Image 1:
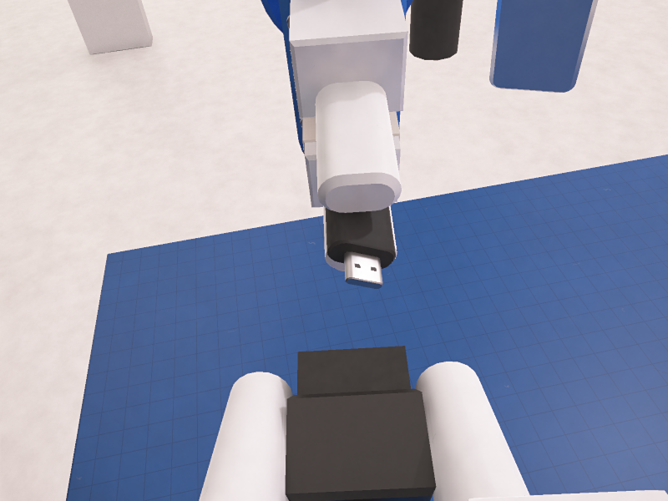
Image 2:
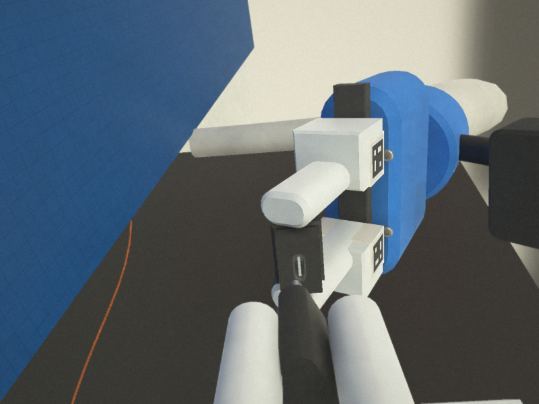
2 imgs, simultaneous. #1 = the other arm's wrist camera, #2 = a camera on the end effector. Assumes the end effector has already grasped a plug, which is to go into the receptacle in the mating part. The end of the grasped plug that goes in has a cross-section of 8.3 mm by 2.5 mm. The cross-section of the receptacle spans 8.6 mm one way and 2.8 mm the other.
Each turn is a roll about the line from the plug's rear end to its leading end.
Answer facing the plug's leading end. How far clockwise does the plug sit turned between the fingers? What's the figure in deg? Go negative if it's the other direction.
+24
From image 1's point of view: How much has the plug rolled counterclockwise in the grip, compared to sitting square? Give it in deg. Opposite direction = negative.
-24
